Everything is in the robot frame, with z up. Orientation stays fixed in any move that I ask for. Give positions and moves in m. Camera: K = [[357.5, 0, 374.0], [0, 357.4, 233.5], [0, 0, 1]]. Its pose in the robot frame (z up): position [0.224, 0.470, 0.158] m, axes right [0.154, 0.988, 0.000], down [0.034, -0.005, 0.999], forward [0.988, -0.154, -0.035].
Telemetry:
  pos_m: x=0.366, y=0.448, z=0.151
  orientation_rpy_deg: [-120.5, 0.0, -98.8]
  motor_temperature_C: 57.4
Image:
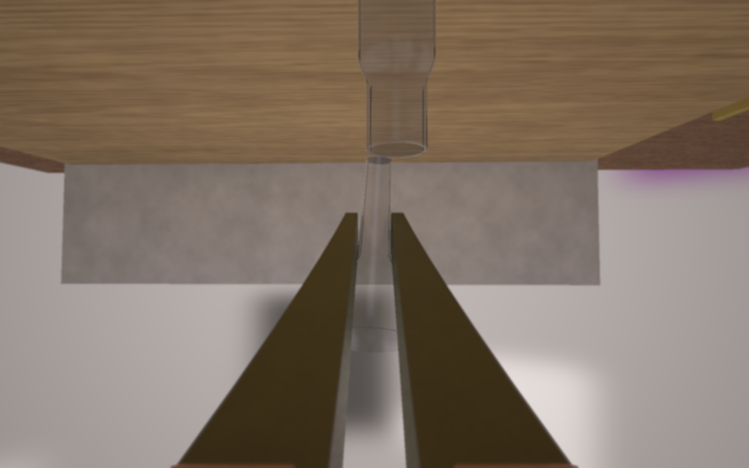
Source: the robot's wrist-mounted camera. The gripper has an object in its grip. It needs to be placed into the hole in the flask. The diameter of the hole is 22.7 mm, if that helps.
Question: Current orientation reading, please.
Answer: [-120.5, 0.0, -98.8]

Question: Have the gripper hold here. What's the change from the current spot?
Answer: x=0.000, y=0.000, z=0.000
